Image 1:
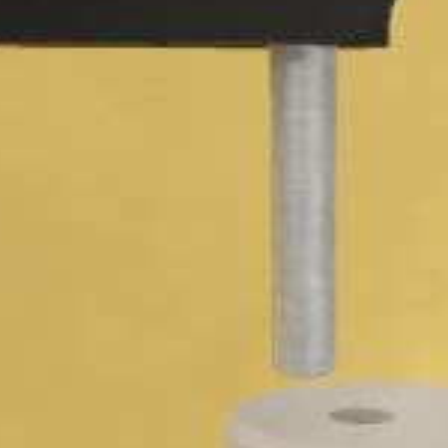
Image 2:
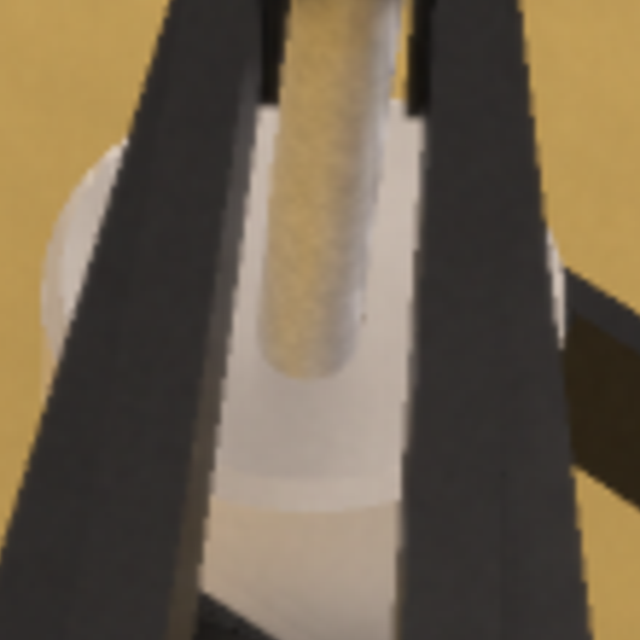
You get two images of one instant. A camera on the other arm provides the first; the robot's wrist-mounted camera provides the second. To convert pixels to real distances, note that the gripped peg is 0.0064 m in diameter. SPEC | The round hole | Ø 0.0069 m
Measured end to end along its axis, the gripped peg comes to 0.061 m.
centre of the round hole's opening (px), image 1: [362, 415]
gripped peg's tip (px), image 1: [304, 371]
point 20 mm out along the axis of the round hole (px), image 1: [368, 219]
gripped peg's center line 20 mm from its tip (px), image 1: [303, 169]
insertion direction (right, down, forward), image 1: [-0.04, 0.97, 0.24]
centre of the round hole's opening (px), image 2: [310, 308]
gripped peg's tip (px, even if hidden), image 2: [306, 339]
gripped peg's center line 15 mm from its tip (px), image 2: [325, 178]
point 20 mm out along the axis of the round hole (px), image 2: [323, 89]
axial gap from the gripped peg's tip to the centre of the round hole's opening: 5 mm
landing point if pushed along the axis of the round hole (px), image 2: [303, 389]
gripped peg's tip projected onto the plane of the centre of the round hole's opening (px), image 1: [302, 417]
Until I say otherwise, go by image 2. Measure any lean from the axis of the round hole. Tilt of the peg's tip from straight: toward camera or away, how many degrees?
Away, 2°
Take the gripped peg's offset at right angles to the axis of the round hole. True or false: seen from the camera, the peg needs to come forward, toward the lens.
False
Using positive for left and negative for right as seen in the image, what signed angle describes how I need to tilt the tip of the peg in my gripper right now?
-2°
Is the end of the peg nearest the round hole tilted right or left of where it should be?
left
